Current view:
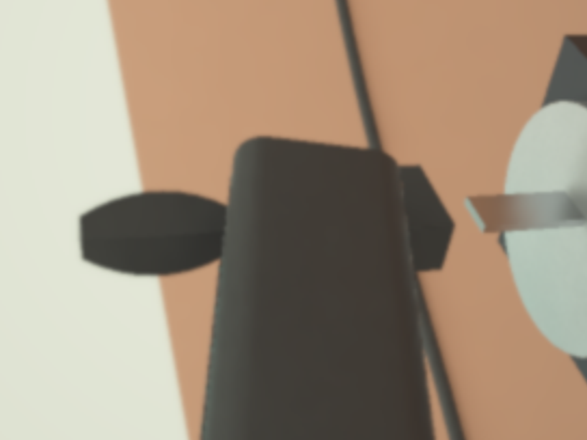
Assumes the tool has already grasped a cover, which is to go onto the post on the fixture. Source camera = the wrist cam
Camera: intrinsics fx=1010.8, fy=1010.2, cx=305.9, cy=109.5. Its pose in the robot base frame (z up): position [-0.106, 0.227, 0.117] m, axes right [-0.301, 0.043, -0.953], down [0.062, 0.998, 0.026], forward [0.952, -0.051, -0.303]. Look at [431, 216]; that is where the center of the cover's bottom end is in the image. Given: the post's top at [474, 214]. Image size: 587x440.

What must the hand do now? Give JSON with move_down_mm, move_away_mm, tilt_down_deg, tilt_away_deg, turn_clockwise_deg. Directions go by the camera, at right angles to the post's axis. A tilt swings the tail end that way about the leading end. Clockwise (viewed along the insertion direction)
{"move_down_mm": 0.2, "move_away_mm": 0.0, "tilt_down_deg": 0, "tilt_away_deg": 0, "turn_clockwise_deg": 0}

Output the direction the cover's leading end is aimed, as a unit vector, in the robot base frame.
[0.00, 0.00, -1.00]

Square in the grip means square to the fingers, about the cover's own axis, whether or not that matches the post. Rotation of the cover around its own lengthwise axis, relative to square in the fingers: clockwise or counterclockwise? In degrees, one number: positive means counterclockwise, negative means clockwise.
0

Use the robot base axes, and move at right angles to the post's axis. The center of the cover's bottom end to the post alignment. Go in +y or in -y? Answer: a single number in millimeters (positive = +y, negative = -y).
+0.2

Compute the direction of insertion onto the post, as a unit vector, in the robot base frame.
[0.00, 0.00, -1.00]

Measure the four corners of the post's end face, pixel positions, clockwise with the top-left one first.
[466, 196], [484, 225], [482, 233], [464, 203]

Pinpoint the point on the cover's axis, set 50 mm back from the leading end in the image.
[99, 236]

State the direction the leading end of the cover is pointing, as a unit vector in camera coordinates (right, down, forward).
[0.95, -0.02, 0.30]

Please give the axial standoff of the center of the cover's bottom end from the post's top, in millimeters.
7.2 mm

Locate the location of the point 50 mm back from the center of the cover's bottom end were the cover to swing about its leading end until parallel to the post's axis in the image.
[99, 236]

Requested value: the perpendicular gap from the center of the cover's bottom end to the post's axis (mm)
0.2 mm
